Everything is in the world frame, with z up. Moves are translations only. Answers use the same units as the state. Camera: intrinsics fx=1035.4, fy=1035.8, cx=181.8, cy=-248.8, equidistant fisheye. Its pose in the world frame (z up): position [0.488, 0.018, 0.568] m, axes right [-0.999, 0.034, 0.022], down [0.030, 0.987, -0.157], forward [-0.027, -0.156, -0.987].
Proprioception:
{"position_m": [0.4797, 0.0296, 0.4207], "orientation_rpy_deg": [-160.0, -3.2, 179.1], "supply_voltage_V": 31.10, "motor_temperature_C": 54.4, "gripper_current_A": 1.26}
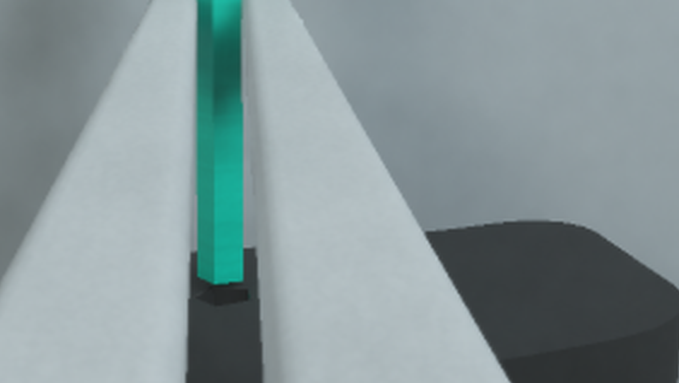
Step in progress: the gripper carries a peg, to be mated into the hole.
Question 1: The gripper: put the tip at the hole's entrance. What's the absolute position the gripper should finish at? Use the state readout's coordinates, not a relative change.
[0.4798, 0.0308, 0.4256]
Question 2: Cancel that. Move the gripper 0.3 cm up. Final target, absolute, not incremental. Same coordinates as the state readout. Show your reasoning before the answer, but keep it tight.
Now at [0.4797, 0.0296, 0.4207]
Move by [0.0000, 0.0000, 0.0030]
x: 0.4797 + 0.0000 = 0.4797
y: 0.0296 + 0.0000 = 0.0296
z: 0.4207 + 0.0030 = 0.4237
Answer: [0.4797, 0.0296, 0.4237]
